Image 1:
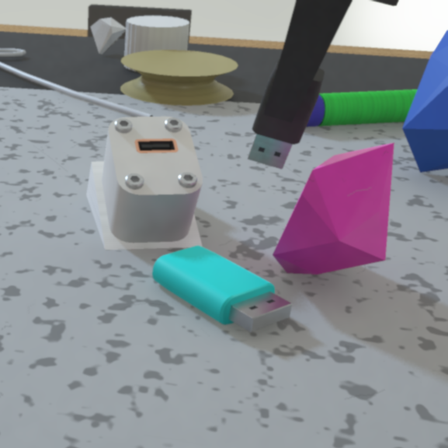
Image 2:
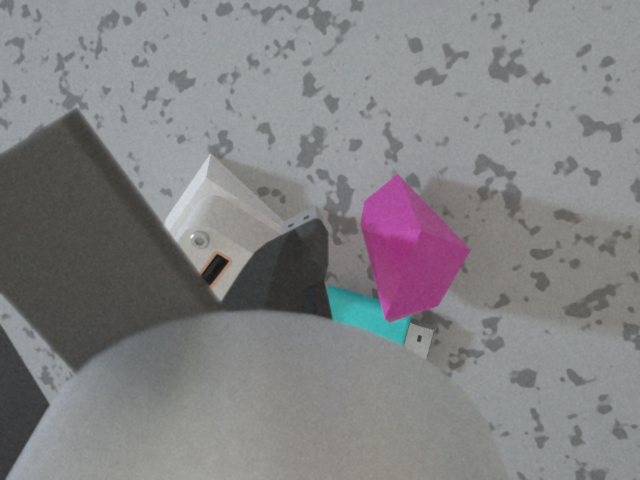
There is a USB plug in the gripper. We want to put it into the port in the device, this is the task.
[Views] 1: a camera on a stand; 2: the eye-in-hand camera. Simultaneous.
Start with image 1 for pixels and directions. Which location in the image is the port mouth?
[156, 145]
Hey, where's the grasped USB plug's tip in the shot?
[265, 160]
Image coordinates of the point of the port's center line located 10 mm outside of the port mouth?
[160, 123]
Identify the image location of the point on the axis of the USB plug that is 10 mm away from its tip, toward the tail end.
[274, 137]
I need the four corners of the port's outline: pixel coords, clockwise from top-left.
[137, 141], [172, 140], [175, 150], [139, 151]
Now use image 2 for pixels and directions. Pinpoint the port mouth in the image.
[213, 269]
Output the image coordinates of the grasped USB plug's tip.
[302, 219]
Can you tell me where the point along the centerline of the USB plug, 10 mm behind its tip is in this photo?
[301, 233]
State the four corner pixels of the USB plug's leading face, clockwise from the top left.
[282, 221], [316, 204], [323, 216], [289, 233]
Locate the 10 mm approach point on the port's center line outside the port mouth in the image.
[207, 286]
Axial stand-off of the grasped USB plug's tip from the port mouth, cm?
0.35 cm
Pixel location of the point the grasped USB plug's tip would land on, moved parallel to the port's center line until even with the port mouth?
[303, 214]
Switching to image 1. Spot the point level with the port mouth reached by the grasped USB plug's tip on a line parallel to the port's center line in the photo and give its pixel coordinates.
[263, 168]
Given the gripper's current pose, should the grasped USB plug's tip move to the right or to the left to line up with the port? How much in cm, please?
3.66 cm left
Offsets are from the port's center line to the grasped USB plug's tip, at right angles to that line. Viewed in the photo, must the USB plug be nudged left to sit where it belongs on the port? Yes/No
Yes
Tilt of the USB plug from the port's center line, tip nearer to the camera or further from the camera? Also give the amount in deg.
1° nearer
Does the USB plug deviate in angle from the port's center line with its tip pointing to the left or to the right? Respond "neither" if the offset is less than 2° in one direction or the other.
neither
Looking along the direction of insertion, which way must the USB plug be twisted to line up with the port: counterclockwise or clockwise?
counterclockwise
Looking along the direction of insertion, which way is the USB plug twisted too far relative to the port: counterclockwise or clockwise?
clockwise
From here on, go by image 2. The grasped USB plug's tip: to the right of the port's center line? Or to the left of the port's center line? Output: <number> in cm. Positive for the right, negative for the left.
2.38
